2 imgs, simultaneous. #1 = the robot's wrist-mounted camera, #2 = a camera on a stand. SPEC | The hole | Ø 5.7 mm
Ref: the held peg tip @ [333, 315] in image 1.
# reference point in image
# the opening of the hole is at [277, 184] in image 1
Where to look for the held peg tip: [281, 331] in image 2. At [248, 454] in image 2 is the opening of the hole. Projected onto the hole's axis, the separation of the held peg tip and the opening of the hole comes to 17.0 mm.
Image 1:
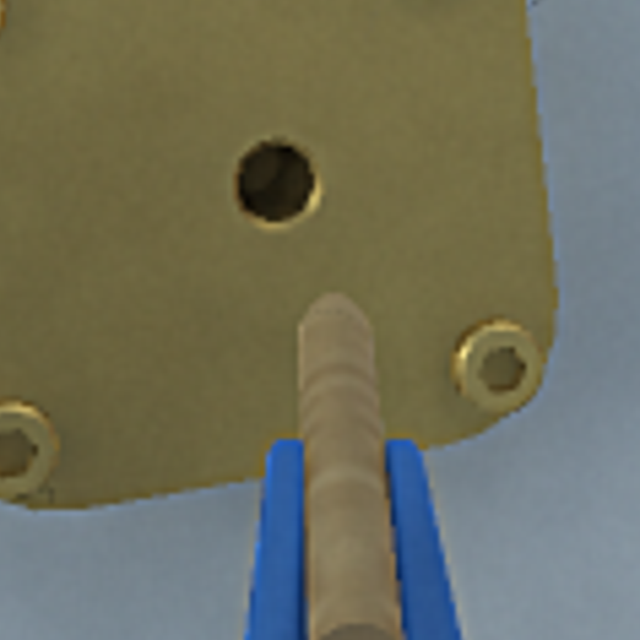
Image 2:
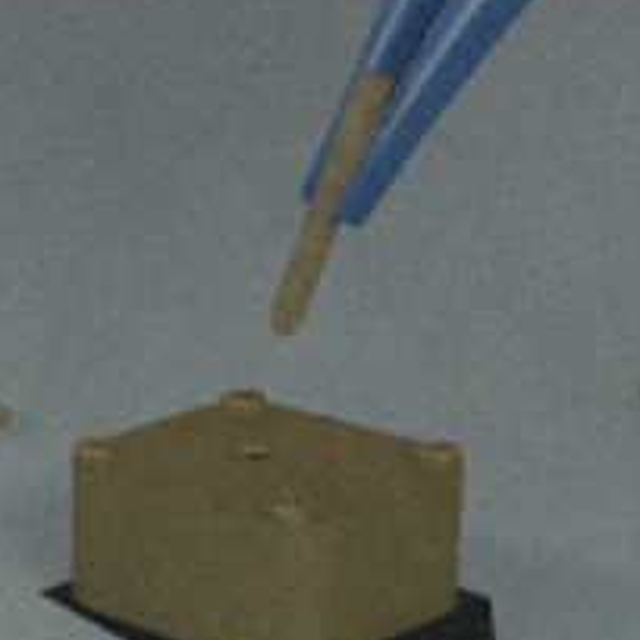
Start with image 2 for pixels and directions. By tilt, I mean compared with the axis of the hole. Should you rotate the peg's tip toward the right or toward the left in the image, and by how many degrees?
Toward the right, 18°

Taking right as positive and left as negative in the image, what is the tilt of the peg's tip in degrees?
-18°

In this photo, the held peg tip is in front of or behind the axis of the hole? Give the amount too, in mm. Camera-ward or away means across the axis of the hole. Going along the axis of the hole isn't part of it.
Behind, 4.0 mm
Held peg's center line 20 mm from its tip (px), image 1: [344, 477]
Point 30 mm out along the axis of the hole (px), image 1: [378, 269]
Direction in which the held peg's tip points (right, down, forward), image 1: [0.00, -0.26, 0.96]
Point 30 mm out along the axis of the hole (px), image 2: [254, 248]
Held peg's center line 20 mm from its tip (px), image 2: [331, 197]
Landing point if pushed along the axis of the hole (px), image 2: [277, 445]
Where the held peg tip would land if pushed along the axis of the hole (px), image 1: [280, 263]
